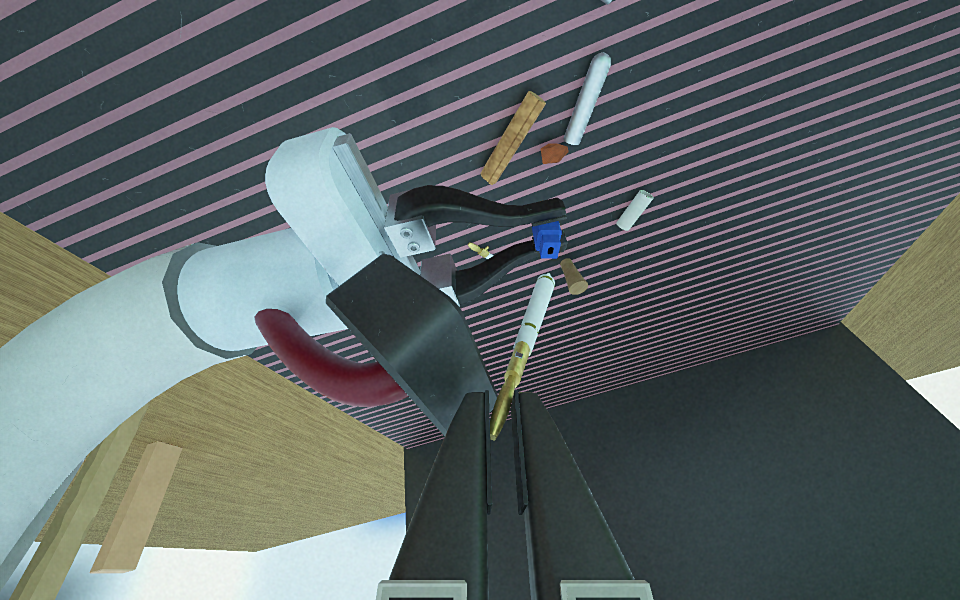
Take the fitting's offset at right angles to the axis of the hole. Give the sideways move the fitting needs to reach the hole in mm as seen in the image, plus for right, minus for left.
+3.0 mm
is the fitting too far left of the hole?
yes
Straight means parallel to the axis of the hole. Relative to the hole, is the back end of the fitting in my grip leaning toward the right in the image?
No
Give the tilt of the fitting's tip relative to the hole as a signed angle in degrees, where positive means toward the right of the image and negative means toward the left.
+20°
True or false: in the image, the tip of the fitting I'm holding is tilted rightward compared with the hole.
True
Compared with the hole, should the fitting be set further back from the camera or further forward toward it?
Further back
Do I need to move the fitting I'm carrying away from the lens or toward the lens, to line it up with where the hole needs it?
I need to move it away from the lens.
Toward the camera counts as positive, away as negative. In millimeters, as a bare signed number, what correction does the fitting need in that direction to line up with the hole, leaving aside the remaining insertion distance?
-4.2
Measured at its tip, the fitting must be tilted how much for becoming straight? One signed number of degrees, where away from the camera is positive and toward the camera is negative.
-7°
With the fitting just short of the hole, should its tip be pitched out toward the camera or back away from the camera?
Out toward the camera
